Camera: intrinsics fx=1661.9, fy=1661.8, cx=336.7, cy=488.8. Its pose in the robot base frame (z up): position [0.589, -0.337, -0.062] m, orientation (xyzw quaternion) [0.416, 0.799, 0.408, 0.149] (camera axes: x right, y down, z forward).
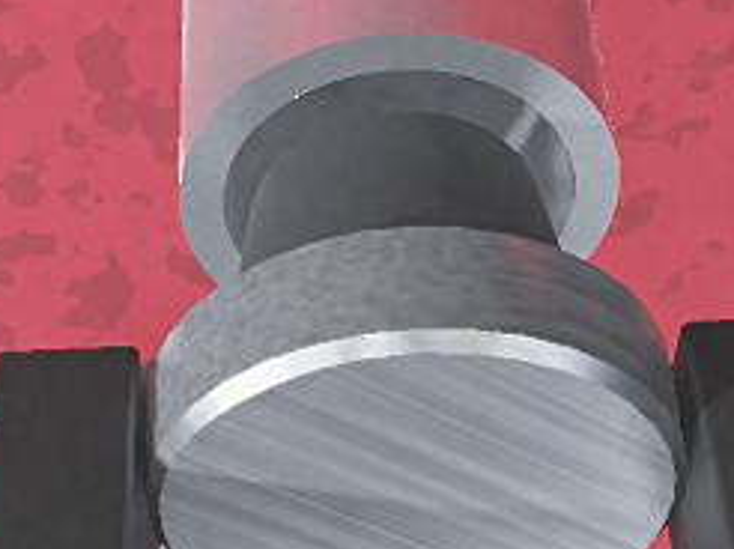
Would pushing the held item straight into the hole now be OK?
Yes. It's lined up and straight, so push it straight in.
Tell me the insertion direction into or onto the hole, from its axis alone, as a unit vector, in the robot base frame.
[-0.11, 0.00, -0.99]
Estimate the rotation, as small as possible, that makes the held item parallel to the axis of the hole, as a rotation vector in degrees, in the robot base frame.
[0, 0, 0]
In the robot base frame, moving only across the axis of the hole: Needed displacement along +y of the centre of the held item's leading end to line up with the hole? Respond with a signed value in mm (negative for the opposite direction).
0.1
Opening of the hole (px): x=398, y=204
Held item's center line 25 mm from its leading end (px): x=414, y=482
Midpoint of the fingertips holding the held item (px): x=408, y=401
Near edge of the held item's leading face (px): x=387, y=112
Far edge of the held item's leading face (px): x=402, y=310
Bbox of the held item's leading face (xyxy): [251, 111, 538, 310]
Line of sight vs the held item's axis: 47°
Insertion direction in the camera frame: [-0.03, -0.83, 0.55]
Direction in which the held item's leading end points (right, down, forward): [-0.03, -0.83, 0.55]
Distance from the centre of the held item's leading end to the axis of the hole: 0.4 mm
